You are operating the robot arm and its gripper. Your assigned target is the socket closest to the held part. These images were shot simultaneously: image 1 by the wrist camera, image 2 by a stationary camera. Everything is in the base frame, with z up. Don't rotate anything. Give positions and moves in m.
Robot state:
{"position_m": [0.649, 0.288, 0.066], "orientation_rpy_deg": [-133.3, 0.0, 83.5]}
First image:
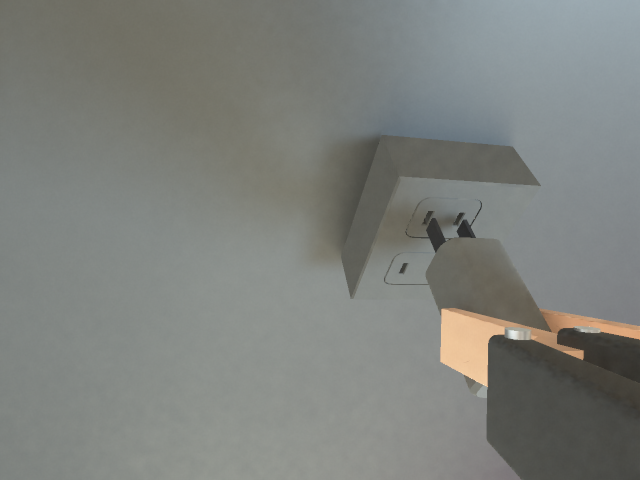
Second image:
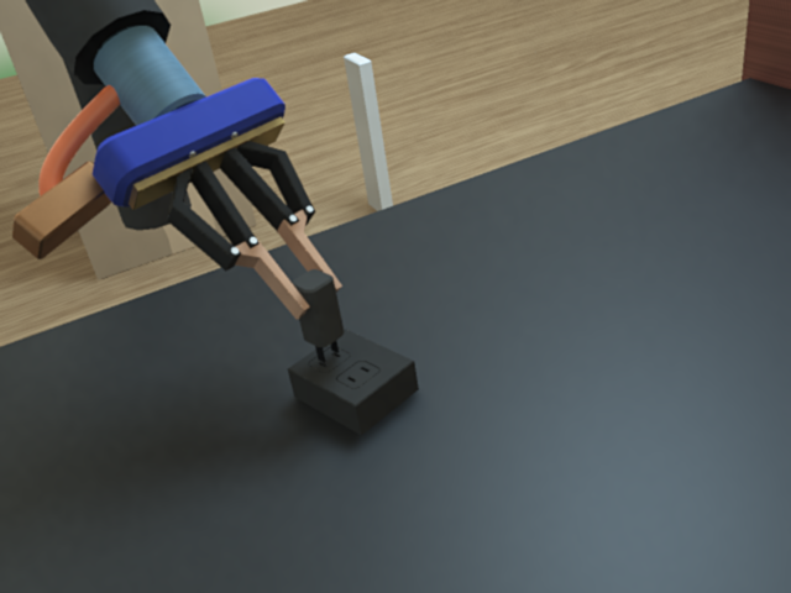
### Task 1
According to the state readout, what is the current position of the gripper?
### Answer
[0.649, 0.288, 0.066]

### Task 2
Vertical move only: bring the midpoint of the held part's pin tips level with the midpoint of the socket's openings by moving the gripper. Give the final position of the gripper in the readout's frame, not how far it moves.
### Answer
[0.649, 0.288, 0.063]
